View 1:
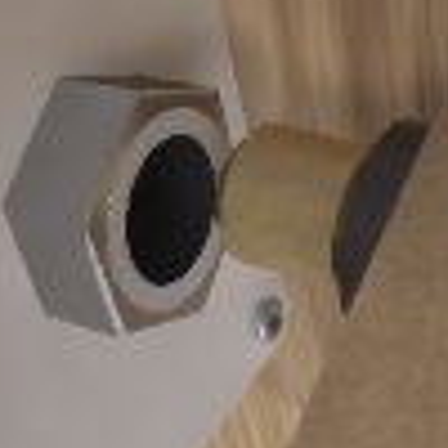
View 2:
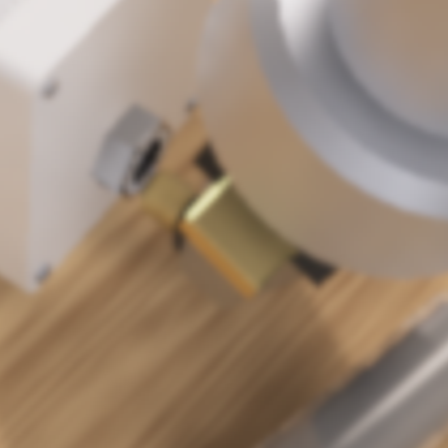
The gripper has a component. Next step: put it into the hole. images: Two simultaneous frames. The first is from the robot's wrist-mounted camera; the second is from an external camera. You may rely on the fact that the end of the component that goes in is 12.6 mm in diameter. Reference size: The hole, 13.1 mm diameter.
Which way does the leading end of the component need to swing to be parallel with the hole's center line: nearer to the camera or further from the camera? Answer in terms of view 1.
Further
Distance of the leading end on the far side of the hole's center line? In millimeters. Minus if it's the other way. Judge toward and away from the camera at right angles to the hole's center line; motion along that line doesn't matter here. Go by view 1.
+6
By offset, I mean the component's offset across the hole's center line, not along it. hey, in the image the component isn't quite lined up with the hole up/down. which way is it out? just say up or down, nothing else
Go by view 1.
up
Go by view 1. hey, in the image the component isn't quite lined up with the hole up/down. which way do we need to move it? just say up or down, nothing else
down
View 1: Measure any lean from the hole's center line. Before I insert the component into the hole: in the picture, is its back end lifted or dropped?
Dropped
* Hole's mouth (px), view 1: [172, 210]
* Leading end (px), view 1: [240, 187]
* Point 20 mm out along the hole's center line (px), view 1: [386, 256]
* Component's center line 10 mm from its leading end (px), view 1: [342, 214]
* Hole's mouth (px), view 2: [147, 161]
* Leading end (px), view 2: [151, 186]
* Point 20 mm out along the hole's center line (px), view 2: [215, 201]
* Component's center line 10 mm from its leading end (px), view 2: [182, 209]
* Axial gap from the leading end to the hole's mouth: 3 mm
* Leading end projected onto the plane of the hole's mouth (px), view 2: [142, 181]
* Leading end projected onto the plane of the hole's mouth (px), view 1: [215, 182]
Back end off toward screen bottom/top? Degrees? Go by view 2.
Toward screen bottom, 4°
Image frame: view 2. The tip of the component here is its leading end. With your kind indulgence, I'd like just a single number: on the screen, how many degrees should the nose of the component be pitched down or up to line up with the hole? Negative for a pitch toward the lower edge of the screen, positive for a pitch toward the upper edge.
-4°
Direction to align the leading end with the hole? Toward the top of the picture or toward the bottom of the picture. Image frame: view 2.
Up
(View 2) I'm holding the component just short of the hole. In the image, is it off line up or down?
down
